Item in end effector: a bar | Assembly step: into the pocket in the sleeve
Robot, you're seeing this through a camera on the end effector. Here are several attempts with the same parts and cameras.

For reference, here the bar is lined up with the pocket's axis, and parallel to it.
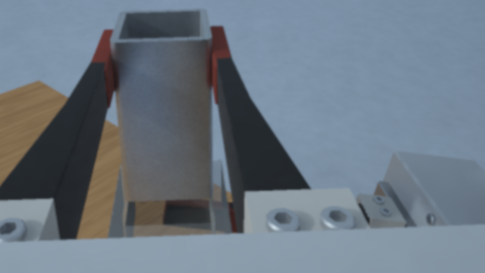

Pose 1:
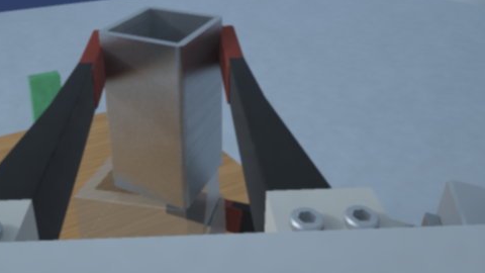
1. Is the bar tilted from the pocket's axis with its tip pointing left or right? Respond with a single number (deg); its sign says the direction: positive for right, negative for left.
-1.7

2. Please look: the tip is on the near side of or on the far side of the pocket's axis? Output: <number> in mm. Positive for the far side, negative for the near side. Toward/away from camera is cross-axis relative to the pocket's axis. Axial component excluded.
-6.5

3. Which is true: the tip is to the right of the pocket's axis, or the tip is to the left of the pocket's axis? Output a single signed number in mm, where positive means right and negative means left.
7.1

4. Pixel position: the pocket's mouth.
[150, 171]

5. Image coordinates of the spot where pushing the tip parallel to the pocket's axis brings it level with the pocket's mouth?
[170, 178]

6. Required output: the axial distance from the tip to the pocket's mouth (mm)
2.4 mm

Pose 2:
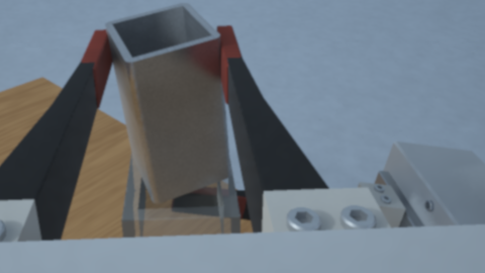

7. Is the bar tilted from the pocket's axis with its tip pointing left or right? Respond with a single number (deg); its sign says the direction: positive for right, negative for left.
4.7

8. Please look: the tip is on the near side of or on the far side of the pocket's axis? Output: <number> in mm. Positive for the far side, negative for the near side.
-2.6

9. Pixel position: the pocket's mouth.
[180, 180]

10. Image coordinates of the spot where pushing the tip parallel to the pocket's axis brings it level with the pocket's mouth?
[180, 184]

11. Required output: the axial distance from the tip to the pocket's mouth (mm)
9.7 mm

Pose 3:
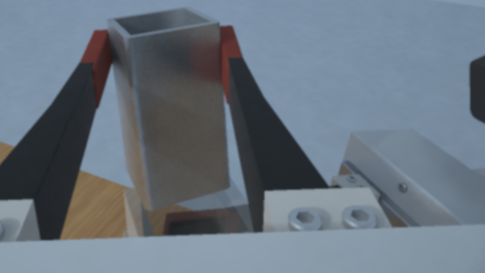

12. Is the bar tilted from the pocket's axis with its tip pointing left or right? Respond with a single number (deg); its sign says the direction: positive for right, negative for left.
3.1

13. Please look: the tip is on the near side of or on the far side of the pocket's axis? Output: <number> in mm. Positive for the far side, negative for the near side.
3.2

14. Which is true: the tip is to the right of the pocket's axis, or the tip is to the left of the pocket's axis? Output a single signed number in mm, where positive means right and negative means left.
-5.1

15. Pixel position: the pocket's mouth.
[191, 211]

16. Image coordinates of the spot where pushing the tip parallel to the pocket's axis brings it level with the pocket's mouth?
[177, 205]

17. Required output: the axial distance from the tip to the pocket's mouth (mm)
12.6 mm

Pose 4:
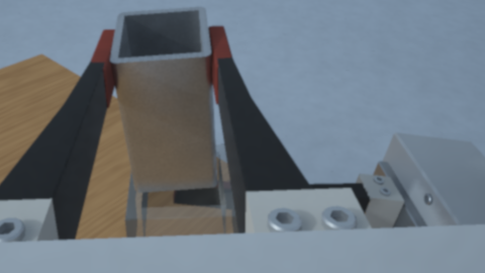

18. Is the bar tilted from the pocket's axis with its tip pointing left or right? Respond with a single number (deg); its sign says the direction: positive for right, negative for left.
3.0

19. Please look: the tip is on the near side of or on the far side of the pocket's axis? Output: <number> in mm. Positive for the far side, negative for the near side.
0.2

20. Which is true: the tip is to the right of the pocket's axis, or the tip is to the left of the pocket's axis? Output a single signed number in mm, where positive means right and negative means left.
-2.5

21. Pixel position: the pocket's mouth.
[183, 177]

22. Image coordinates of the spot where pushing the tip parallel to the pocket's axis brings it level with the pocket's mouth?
[176, 177]

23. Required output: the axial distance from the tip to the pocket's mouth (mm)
9.2 mm

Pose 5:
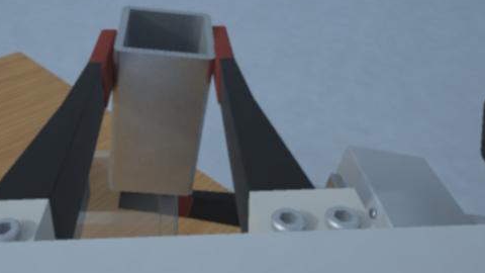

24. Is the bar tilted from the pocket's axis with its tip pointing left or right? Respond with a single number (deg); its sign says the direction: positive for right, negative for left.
-4.5

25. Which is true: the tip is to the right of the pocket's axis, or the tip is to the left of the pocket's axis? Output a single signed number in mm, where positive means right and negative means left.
11.9

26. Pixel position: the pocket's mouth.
[121, 182]

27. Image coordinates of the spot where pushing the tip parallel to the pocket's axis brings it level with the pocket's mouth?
[152, 183]

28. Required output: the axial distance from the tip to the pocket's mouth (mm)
9.9 mm

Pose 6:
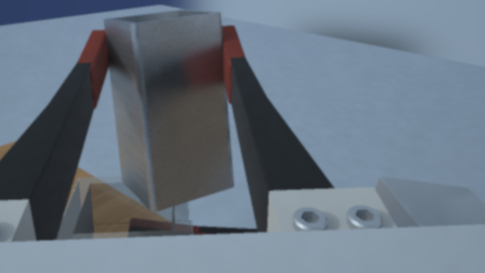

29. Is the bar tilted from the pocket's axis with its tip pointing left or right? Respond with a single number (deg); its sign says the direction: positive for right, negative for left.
2.9

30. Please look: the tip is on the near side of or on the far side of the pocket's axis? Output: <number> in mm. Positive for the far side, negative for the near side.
0.2

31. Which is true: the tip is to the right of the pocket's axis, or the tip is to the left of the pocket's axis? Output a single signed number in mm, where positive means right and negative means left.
16.9

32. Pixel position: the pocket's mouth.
[127, 204]

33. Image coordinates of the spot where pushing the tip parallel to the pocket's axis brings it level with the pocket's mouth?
[176, 200]

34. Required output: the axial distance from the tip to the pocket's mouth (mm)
6.8 mm

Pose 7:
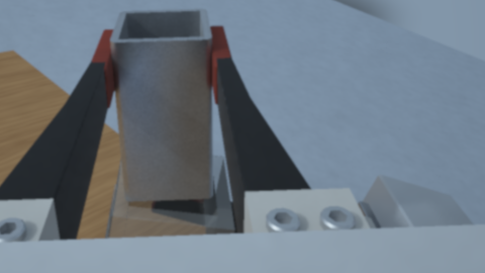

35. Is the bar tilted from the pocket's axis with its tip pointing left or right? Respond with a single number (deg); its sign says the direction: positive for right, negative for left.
10.6

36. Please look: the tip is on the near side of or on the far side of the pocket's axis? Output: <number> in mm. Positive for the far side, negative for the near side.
-1.5

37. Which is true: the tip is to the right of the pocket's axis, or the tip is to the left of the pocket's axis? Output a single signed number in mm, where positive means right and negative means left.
-2.2

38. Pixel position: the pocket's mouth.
[173, 182]

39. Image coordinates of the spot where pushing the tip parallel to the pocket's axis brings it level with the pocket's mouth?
[167, 183]

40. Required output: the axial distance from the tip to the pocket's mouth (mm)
5.0 mm
